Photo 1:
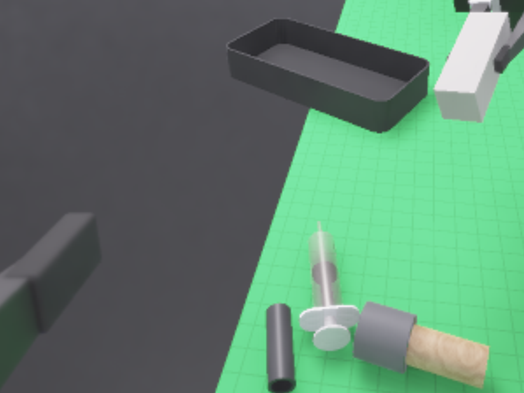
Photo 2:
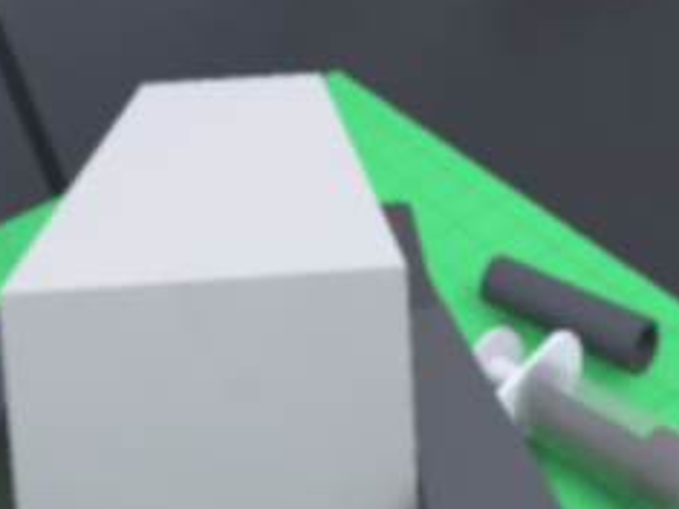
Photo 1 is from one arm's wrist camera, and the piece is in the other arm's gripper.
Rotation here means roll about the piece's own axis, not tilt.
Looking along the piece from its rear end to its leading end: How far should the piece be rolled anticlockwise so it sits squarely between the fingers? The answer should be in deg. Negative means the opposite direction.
-2
